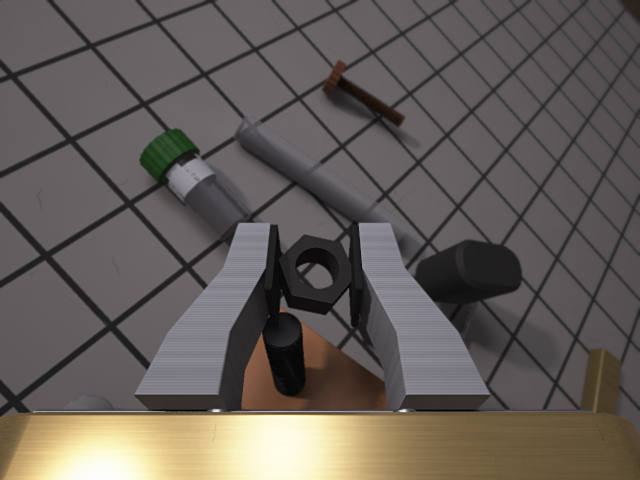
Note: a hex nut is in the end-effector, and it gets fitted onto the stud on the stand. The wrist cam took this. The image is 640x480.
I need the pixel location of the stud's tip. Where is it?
(281, 329)
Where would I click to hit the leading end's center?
(312, 281)
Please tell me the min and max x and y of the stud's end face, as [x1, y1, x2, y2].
[262, 311, 301, 347]
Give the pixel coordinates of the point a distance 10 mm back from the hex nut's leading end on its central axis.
(317, 267)
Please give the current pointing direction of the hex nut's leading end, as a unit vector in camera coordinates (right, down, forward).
[-0.16, 0.48, 0.86]
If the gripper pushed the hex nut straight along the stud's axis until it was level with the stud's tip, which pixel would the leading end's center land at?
(312, 290)
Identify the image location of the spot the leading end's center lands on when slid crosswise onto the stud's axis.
(280, 320)
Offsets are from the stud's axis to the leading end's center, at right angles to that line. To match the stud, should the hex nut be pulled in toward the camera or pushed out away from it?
Pulled in
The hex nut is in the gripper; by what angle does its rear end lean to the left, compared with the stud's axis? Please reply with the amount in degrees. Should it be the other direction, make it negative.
-8.2
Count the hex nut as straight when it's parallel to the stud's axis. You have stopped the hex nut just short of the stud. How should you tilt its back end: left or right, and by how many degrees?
Left, 8.2°
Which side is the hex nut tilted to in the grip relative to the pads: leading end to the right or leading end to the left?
left
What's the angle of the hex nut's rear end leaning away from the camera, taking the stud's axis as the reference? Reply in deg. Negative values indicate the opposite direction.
-11.2
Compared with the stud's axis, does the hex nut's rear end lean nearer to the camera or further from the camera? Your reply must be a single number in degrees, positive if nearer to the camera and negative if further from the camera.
+11.2
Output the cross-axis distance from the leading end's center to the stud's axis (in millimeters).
15.6 mm
